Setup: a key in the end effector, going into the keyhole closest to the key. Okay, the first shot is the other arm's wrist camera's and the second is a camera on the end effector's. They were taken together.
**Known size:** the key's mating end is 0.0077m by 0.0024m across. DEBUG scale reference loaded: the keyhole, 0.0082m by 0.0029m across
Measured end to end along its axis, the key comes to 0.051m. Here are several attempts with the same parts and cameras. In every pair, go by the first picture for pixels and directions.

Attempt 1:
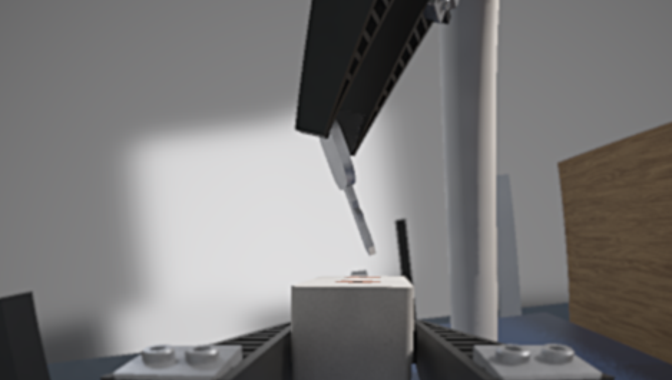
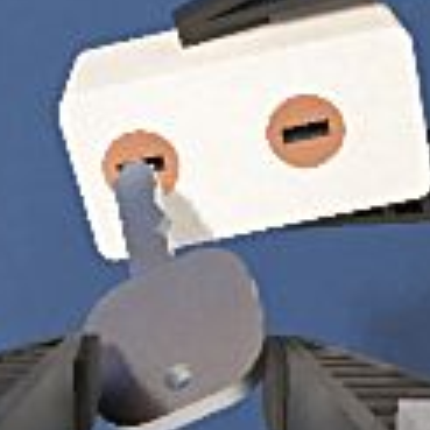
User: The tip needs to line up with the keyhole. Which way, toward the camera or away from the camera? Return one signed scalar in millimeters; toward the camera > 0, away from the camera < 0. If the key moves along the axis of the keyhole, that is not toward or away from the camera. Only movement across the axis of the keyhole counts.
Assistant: 0

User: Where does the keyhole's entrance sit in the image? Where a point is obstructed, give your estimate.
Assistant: (362, 277)

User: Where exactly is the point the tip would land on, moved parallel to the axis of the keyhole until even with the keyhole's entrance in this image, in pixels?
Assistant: (372, 277)

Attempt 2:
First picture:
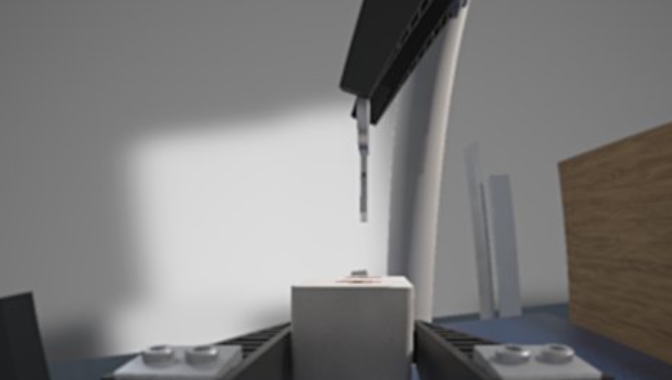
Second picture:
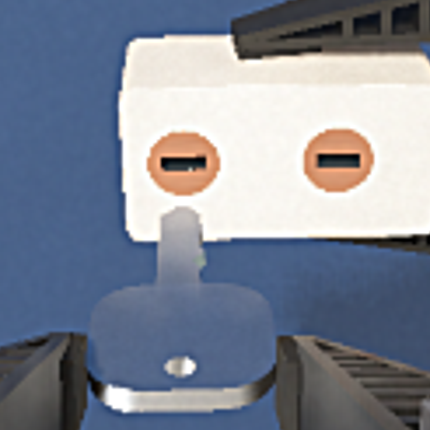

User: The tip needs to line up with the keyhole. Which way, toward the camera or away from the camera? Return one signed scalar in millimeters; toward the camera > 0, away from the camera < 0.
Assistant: 0

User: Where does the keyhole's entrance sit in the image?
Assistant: (362, 277)

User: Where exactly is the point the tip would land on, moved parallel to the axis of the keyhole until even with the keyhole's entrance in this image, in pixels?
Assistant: (363, 277)

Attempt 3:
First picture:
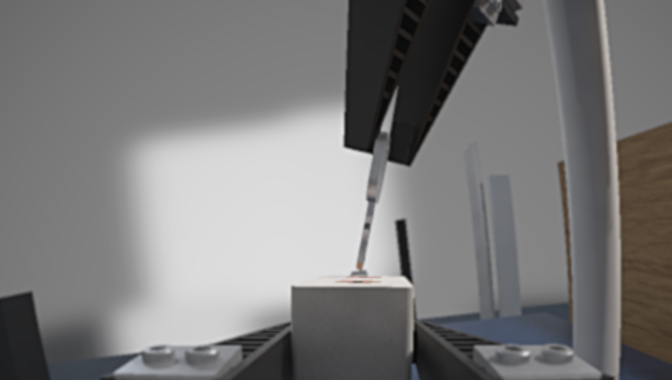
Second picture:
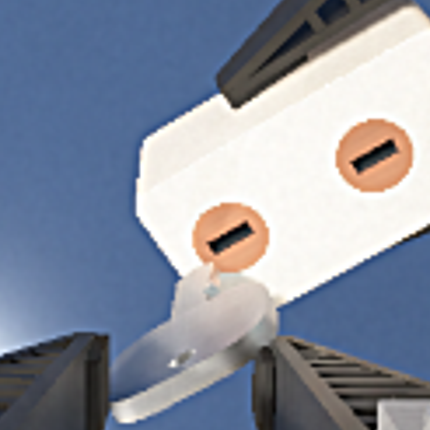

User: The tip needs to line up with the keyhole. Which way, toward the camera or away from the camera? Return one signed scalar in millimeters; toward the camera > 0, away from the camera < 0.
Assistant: 7

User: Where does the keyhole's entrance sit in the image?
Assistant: (362, 277)

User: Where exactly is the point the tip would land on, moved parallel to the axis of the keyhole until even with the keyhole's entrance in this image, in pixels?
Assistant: (359, 276)

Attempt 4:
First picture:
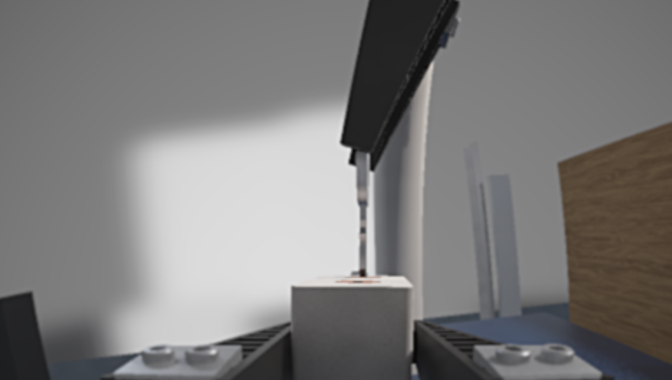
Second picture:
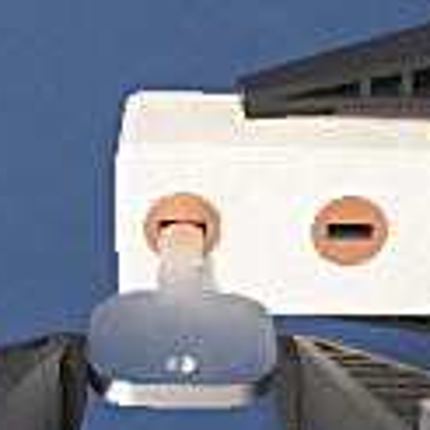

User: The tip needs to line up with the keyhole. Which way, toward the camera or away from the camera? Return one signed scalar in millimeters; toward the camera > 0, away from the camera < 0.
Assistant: 0

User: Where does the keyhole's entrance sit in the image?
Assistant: (362, 277)

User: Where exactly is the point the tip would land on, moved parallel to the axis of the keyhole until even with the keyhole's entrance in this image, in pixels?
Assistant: (362, 277)

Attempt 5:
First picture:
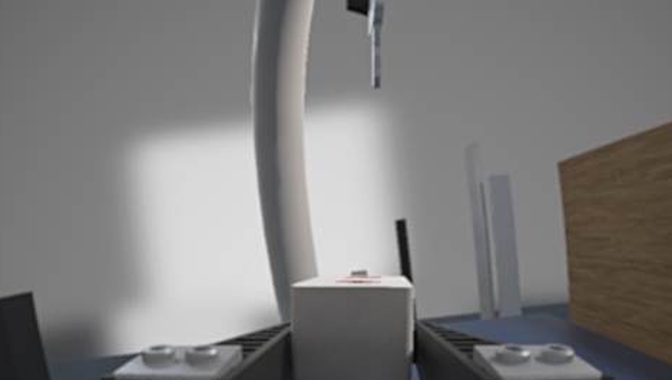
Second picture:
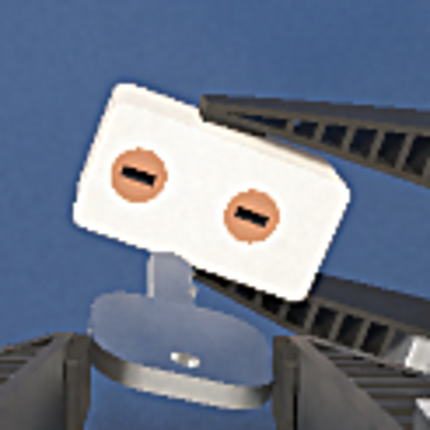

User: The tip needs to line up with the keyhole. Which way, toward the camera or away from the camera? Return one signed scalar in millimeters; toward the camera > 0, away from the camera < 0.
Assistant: -4

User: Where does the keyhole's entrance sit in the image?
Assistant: (362, 277)

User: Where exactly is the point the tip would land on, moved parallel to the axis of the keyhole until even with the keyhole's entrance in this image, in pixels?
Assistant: (376, 277)
